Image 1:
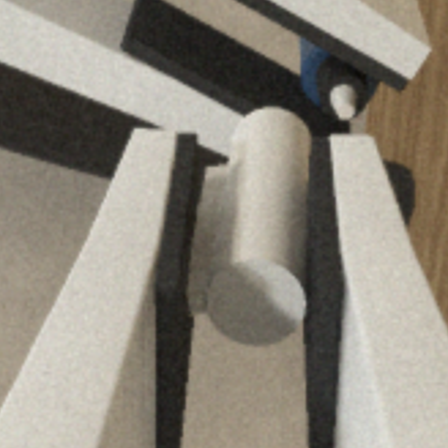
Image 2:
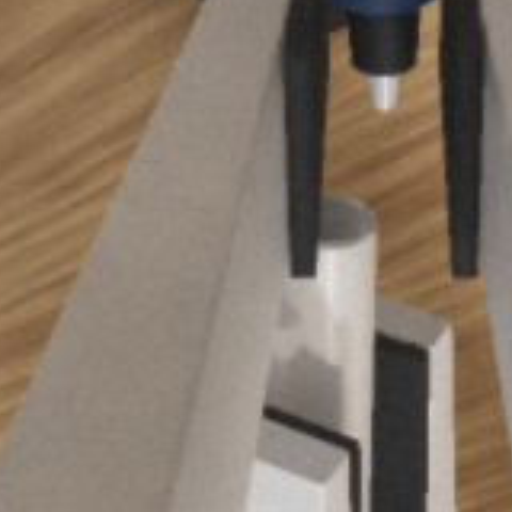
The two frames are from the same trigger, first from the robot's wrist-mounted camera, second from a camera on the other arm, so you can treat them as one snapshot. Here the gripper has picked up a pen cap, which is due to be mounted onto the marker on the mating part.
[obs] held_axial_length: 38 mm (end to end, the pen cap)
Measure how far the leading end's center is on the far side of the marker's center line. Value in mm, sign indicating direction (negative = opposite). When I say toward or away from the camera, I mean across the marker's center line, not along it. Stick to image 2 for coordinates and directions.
-7.4
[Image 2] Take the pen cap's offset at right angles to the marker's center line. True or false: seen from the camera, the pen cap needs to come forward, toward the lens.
False
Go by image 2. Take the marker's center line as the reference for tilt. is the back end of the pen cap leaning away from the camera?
no
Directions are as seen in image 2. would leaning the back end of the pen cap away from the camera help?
yes
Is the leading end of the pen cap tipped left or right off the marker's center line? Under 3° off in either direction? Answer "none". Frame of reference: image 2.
none
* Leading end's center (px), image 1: (271, 143)
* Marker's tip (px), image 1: (345, 111)
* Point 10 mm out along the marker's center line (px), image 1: (349, 143)
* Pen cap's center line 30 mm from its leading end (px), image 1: (259, 261)
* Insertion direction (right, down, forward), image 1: [0.00, -0.43, 0.90]
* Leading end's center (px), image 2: (325, 218)
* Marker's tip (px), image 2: (384, 104)
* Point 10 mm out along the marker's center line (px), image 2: (384, 191)
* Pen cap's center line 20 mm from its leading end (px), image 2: (323, 389)
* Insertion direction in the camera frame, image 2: [0.00, -0.89, -0.46]
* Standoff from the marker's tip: 7.8 mm
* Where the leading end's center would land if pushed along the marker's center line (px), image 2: (323, 147)
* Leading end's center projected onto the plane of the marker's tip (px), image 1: (271, 118)
